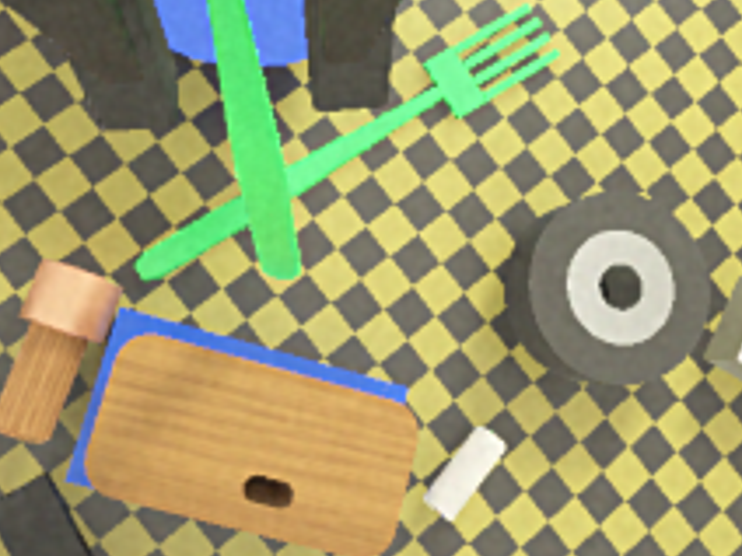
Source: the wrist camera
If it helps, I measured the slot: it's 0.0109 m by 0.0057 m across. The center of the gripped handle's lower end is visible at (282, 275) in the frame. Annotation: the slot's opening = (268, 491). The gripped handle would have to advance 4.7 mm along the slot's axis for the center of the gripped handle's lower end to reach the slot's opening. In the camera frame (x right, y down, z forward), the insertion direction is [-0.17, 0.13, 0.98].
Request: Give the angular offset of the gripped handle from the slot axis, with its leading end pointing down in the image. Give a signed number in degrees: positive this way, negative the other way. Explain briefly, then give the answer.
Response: Leading end at (282, 275)
50 mm back along its center line: (259, 165)
If it were straight, that would be at (321, 246)
The difference has a component of 82.1 px up in the image
At about 6.25 px/mm, that's 82.1 / 6.25 = 13.1 mm
Its tail end leans asin(13.1 / 50) = 15° that way, so its leading end points down in the image
Answer: 15
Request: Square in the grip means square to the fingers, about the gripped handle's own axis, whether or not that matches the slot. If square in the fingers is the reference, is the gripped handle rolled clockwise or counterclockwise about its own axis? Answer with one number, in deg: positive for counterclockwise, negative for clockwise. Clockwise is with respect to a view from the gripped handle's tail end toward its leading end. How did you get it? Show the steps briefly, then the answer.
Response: Across its leading end, its midline runs from (270, 273) to (294, 276)
Square in the fingers, that would run from (270, 276) to (294, 274)
So it's rolled about 13° clockwise
Answer: -13
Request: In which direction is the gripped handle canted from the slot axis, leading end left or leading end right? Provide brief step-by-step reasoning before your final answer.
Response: Leading end at (282, 275)
50 mm back along its center line: (259, 165)
If it were straight, that would be at (321, 246)
The difference has a component of 59.9 px left
At about 6.29 px/mm, that's 59.9 / 6.29 = 9.5 mm
Its tail end leans asin(9.5 / 50) = 11° that way, so its leading end points right
Answer: Right
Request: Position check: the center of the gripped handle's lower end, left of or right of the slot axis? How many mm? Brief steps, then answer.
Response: Leading end at (282, 275), slot at (268, 491)
Gap along the axis ≈ 4.7 mm
Pushed straight in, it lands at (279, 277)
Its miss has a component of 9.7 px right
Scale that way ≈ 4.69 px/mm
Offset = 9.7 / 4.69 = 2.1 mm
Answer: Right, 2.1 mm
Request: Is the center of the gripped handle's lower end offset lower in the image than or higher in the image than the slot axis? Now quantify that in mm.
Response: Higher, 45.0 mm
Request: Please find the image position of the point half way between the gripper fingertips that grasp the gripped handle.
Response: (243, 89)
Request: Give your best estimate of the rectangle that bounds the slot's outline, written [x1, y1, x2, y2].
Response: [242, 474, 293, 508]
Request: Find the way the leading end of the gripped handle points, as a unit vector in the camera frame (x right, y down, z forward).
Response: [0.02, 0.39, 0.92]
